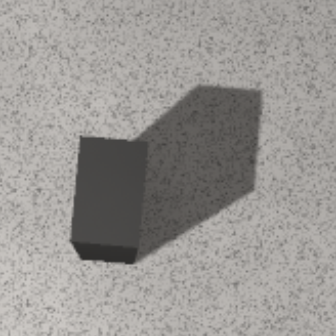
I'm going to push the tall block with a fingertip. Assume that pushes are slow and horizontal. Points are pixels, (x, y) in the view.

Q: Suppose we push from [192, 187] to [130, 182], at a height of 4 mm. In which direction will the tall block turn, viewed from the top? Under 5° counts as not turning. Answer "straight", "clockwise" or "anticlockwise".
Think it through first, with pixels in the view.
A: In the view, it goes mostly left.
The center of mass is at [110, 208]. Projected to the push's height, it's at [111, 220].
The push's line passes above the center of mass.
Pushing left, above the center of mass, turns it counterclockwise.
Answer: anticlockwise
